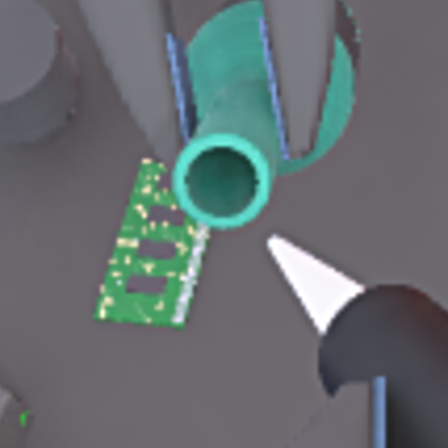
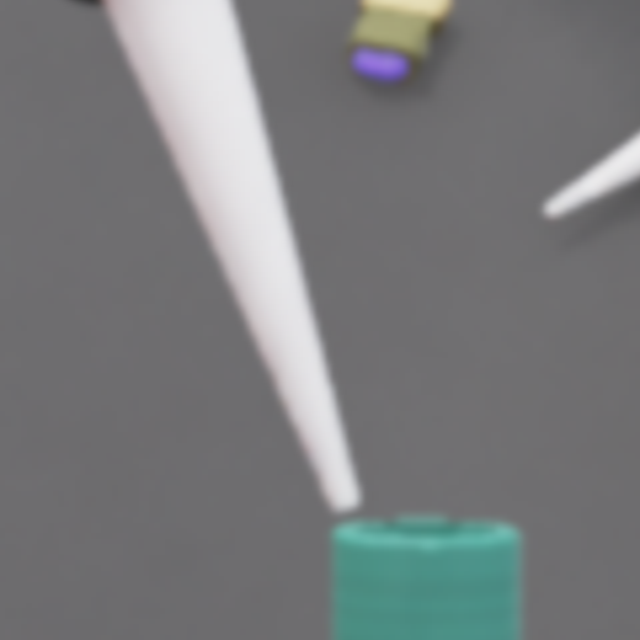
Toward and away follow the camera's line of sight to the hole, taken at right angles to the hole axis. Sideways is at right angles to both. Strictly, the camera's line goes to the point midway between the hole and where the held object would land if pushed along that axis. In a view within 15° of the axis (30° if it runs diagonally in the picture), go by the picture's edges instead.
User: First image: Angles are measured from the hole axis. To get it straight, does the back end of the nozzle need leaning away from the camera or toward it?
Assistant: Away from the camera
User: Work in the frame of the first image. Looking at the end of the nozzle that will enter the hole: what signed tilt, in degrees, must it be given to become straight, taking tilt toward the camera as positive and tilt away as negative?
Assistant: 7°
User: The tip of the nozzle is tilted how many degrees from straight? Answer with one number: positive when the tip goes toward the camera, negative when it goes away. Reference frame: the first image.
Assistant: -7°
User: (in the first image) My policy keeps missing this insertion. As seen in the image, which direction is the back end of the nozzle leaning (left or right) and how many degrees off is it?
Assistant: Right, 18 degrees
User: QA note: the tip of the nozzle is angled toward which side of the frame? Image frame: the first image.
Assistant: Left
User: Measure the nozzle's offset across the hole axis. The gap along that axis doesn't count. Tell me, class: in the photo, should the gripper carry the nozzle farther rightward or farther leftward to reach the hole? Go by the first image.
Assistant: It should carry it farther leftward.
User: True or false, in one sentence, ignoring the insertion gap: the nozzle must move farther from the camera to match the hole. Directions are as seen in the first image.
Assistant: False, it must not move farther from the camera.
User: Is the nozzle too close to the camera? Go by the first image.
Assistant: No.
